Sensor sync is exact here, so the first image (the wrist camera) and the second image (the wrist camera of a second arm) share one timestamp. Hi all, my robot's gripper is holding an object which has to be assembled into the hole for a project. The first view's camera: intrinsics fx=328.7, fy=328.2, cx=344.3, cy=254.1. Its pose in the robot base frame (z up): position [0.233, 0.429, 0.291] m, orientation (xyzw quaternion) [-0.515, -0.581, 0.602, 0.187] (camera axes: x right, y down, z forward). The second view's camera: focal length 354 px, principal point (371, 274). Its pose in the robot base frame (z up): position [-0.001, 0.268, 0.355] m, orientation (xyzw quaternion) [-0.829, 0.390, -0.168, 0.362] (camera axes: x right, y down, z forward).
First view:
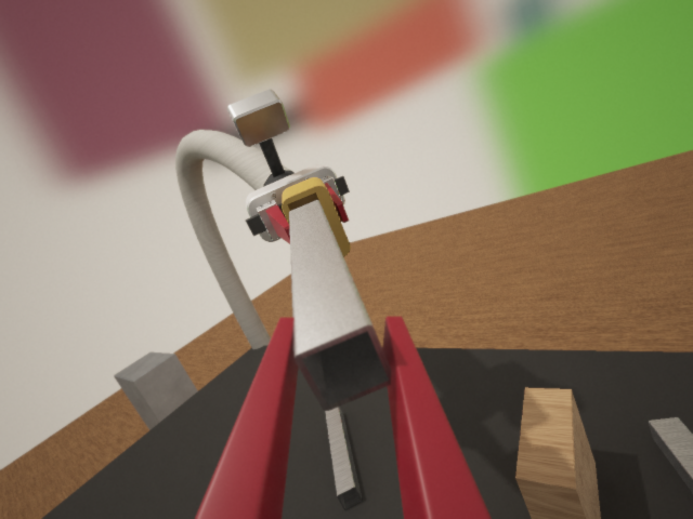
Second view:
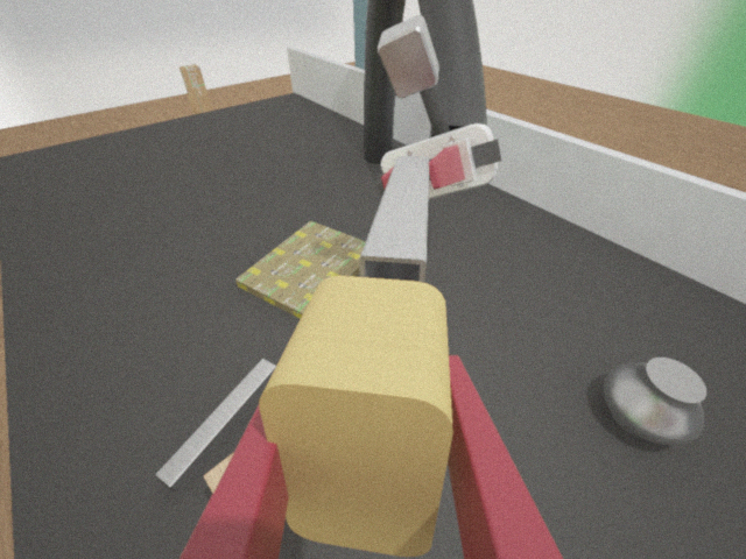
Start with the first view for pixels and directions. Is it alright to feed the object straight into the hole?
Yes. It's lined up and straight, so push it straight in.
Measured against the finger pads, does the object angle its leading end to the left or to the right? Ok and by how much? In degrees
9 deg left
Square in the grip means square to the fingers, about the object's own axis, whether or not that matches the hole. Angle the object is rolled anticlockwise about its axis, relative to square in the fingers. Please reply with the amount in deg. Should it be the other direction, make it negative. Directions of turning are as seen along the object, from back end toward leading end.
+21
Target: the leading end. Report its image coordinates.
(309, 220)
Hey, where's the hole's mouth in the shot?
(307, 212)
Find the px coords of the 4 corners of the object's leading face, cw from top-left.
(288, 211), (318, 199), (330, 228), (301, 240)
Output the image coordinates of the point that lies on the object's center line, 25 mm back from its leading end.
(313, 232)
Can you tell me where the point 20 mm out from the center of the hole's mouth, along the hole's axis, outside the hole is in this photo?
(309, 220)
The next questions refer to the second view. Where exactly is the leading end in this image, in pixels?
(391, 285)
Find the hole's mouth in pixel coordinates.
(385, 324)
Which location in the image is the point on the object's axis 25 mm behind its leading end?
(398, 249)
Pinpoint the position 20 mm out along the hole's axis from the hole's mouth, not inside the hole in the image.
(392, 284)
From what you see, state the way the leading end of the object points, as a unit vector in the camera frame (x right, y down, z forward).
[-0.15, 0.51, -0.85]
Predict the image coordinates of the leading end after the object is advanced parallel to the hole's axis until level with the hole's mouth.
(384, 324)
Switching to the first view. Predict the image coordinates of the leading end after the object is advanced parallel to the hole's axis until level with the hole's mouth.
(307, 212)
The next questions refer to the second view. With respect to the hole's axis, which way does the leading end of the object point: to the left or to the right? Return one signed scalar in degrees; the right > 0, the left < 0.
0
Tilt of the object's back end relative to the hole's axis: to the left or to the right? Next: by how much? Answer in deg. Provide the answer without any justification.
0 deg
